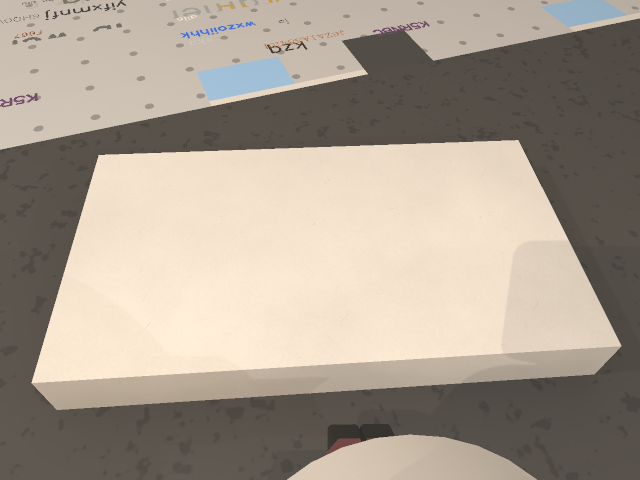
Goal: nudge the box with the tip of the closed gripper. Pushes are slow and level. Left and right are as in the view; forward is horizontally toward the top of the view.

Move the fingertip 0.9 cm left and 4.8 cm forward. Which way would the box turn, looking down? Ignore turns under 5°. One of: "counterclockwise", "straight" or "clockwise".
straight
